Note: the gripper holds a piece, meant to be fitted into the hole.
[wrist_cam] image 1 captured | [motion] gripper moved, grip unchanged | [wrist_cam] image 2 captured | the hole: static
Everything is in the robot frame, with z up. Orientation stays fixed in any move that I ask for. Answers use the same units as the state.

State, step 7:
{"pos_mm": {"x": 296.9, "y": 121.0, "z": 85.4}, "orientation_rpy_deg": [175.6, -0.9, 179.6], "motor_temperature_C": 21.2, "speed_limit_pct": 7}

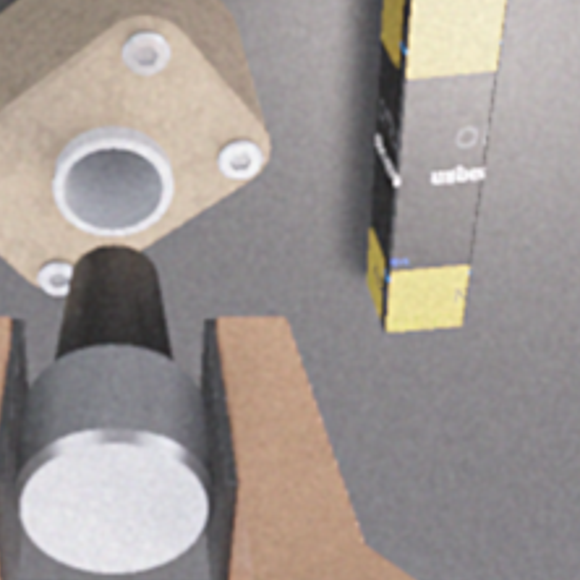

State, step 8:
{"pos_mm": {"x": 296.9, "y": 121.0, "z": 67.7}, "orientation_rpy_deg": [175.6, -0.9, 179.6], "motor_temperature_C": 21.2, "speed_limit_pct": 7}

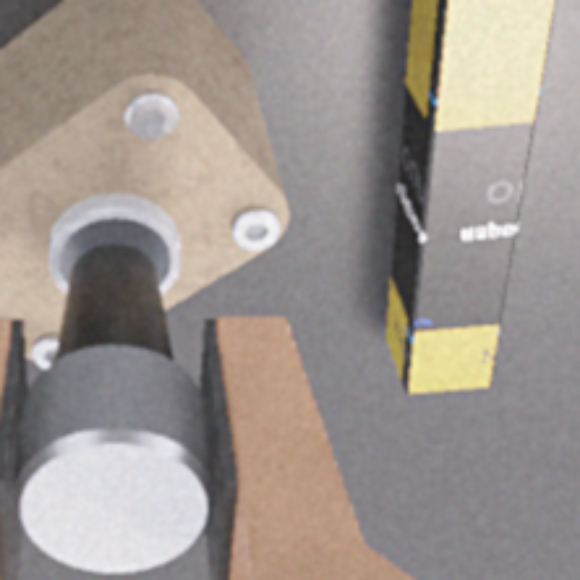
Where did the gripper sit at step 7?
{"x": 296.9, "y": 121.0, "z": 85.4}
